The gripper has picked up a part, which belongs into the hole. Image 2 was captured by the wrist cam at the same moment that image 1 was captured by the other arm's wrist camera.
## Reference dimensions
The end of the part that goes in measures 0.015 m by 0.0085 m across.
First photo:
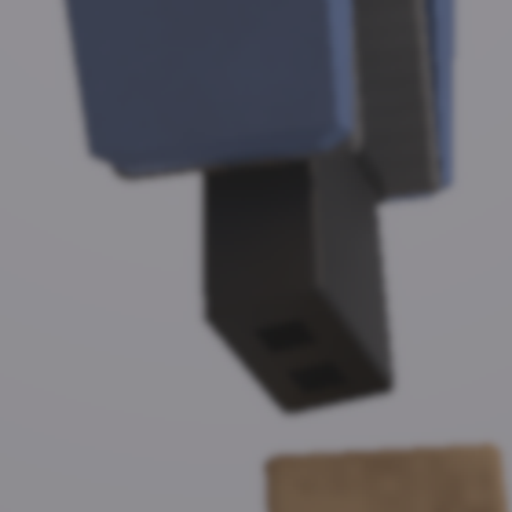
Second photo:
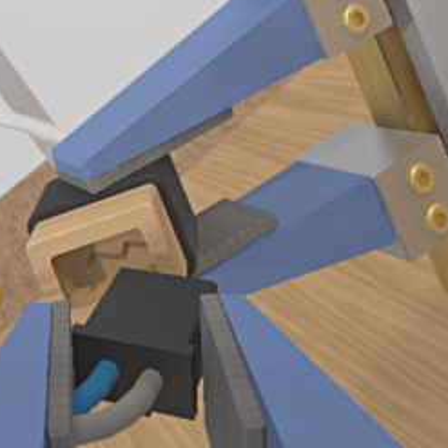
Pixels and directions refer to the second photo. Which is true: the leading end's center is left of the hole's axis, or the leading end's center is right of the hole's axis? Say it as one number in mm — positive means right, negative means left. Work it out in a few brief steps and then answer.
Leading end at (169, 299), hole at (104, 269)
Gap along the axis ≈ 6.3 mm
Pushed straight in, it lands at (171, 279)
Its miss has a component of 67.4 px right
Scale that way ≈ 6.52 px/mm
Offset = 67.4 / 6.52 = 10.3 mm
Answer: 10.3
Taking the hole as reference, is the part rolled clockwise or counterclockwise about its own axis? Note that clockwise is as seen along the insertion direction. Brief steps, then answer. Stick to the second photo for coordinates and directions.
Across its leading end, its midline runs from (121, 291) to (219, 308)
Matched to the hole, that would run from (124, 308) to (215, 291)
So it's rolled about 20° clockwise
Answer: clockwise
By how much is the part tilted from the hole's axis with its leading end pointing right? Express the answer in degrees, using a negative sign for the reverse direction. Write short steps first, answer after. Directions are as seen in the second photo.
Leading end at (169, 299)
10 mm back along its center line: (148, 340)
If it were straight, that would be at (165, 336)
The difference has a component of 16.4 px left
At about 7.45 px/mm, that's 16.4 / 7.45 = 2.2 mm
Its tail end leans asin(2.2 / 10) = 13° that way, so its leading end points right
Answer: 13
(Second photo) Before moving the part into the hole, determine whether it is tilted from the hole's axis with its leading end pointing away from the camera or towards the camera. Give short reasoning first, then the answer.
Leading end at (169, 299)
10 mm back along its center line: (148, 340)
If it were straight, that would be at (165, 336)
The difference has a component of 8.9 px away from the camera
At about 7.05 px/mm, that's 8.9 / 7.05 = 1.3 mm
Its tail end leans asin(1.3 / 10) = 7° that way, so its leading end points towards the camera
Answer: towards
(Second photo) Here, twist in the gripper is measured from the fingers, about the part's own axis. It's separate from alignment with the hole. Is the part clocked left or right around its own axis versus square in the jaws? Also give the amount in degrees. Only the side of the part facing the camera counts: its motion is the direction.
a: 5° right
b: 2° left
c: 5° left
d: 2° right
b
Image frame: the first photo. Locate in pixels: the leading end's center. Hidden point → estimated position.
(302, 357)
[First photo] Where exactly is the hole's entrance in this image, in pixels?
(376, 480)
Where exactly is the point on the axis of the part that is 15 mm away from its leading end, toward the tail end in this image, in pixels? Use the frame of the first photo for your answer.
(291, 166)
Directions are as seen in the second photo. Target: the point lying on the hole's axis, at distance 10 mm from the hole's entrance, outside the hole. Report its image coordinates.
(96, 301)
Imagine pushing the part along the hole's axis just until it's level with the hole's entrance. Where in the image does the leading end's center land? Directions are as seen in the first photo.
(308, 456)
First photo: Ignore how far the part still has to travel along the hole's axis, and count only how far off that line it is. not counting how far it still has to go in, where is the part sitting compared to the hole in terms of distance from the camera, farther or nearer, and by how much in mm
nearer, 9.4 mm
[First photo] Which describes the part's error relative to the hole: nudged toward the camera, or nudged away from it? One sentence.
It's nudged toward the camera.
